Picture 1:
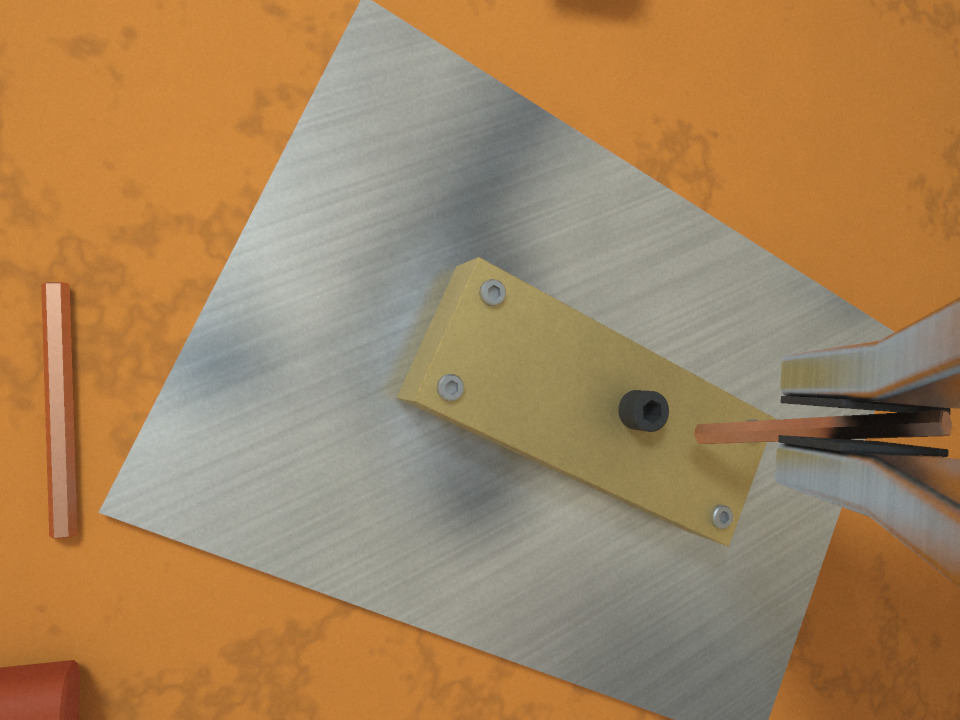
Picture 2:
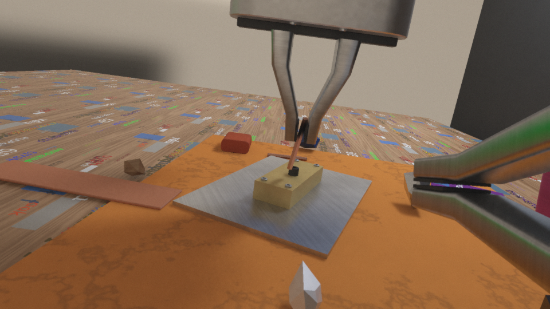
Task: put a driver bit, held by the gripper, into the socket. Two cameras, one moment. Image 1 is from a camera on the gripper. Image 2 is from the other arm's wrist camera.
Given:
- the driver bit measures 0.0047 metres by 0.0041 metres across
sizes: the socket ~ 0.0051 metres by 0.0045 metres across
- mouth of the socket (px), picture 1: (652, 411)
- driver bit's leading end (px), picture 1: (699, 434)
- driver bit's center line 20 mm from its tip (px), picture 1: (786, 430)
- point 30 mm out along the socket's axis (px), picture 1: (747, 422)
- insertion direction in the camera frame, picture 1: [-0.34, 0.01, 0.94]
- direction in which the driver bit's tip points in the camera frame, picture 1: [-0.61, 0.12, 0.79]
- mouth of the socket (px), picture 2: (294, 167)
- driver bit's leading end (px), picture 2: (289, 168)
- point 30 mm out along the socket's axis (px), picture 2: (299, 133)
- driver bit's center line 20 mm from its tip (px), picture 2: (295, 148)
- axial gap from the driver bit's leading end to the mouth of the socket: 1.9 mm
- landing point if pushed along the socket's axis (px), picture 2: (289, 170)
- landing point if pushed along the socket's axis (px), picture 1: (694, 433)
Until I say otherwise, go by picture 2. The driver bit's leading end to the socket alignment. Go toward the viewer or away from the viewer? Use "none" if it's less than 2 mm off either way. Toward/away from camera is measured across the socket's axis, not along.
away
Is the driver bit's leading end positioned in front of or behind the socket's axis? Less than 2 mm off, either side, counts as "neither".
in front
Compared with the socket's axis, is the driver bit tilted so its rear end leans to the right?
yes
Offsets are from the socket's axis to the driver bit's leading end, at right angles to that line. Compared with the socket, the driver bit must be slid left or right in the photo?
Right
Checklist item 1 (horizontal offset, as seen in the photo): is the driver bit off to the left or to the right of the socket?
Left
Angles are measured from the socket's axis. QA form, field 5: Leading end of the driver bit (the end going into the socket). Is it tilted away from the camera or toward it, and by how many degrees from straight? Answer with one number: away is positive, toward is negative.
17°
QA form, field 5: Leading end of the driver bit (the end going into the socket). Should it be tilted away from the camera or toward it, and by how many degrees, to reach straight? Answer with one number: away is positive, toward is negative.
-17°
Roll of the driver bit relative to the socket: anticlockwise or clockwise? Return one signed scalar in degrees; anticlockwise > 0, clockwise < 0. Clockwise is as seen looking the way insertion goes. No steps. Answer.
20
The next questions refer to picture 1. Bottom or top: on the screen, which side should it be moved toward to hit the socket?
top
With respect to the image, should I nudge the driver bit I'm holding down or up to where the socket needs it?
up
